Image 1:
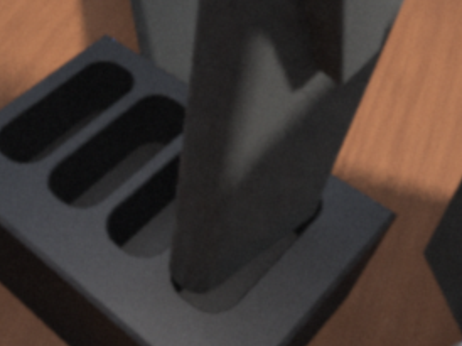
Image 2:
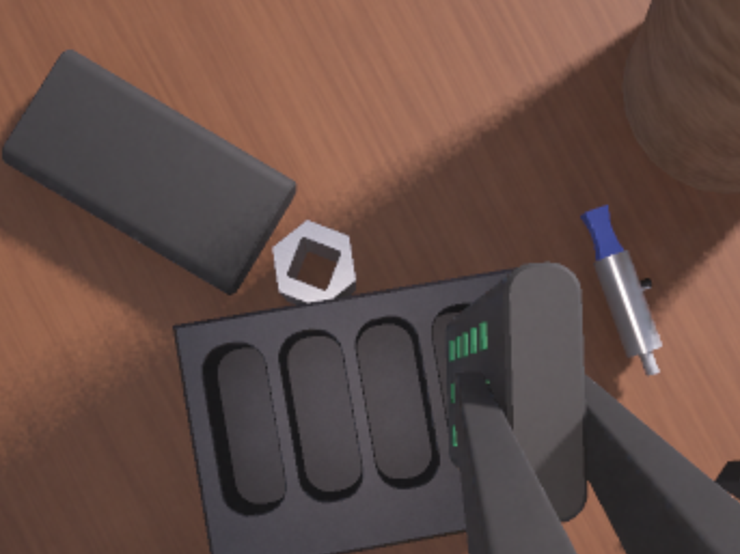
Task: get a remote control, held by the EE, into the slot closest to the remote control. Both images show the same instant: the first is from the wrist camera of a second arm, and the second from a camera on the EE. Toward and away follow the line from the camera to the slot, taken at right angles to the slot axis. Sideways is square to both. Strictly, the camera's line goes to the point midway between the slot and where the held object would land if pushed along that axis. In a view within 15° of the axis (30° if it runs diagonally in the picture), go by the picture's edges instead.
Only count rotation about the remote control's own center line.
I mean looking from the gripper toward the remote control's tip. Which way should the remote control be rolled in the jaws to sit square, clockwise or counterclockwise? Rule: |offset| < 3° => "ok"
ok
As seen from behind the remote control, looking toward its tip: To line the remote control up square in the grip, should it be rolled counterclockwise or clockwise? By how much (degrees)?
0°
